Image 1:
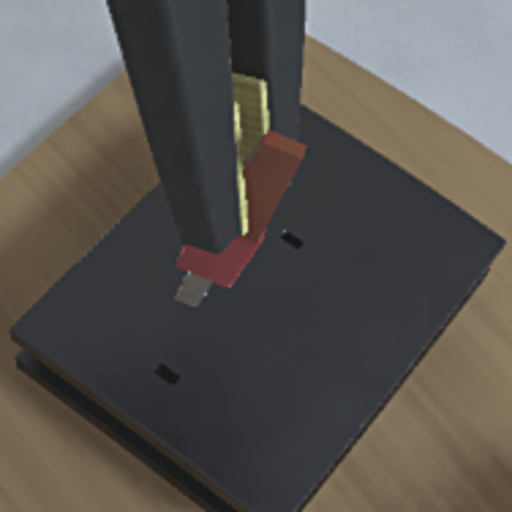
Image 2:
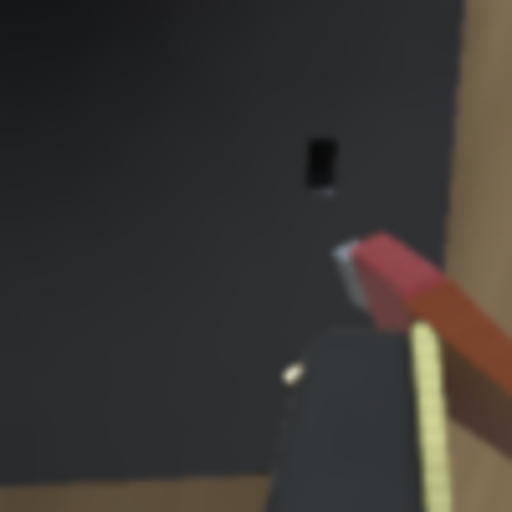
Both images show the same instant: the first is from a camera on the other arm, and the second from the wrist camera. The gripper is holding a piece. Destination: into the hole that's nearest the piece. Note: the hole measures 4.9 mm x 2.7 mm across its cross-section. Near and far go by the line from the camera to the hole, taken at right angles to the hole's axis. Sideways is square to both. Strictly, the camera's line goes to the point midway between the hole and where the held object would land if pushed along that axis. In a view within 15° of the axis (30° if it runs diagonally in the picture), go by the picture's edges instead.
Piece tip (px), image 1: (187, 298)
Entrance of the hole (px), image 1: (167, 373)
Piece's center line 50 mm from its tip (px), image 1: (278, 154)
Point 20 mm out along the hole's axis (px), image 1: (172, 323)
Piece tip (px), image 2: (354, 271)
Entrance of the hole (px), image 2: (322, 164)
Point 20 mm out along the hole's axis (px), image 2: (371, 249)
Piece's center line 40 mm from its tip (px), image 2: (495, 386)
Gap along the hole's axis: 26.1 mm
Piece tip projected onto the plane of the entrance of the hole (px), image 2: (292, 157)
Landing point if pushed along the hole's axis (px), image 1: (178, 366)

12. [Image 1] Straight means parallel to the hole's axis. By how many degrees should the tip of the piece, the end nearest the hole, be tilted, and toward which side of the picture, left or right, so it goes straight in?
11° to the right

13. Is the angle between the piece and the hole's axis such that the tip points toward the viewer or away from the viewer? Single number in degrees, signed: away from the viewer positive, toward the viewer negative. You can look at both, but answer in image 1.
6

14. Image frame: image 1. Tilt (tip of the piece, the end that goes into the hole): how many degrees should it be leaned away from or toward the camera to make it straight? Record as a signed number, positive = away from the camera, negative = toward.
-6°

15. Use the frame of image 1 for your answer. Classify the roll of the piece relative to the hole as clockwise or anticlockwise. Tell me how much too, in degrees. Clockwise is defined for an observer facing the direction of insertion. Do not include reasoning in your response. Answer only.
Anticlockwise, 22°

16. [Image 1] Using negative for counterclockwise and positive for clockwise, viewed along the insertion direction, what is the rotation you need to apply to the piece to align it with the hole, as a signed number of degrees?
+22°

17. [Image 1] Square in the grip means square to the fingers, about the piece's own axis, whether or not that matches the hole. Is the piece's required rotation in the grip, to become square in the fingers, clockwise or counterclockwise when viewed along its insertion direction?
Clockwise

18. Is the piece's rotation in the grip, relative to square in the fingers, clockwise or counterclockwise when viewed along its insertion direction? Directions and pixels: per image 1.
Counterclockwise

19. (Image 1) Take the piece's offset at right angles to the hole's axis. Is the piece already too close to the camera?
No

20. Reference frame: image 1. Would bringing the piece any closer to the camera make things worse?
No
